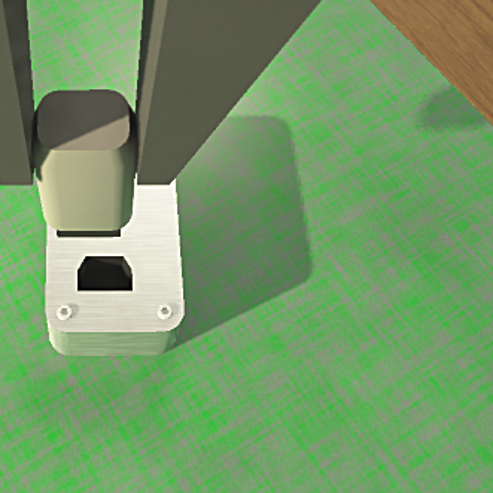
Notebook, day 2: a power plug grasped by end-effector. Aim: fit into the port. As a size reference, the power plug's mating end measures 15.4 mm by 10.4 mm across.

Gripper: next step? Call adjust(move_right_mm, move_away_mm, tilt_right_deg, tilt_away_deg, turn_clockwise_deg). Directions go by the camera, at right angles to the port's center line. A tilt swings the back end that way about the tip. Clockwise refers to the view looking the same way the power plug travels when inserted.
adjust(4.4, 0.2, 1, 3, 0)
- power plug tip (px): (88, 217)
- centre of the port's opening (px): (104, 273)
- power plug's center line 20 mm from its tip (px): (87, 184)
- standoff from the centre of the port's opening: 38 mm
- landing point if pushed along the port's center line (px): (89, 273)
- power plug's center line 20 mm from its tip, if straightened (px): (88, 180)
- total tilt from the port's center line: 3 degrees
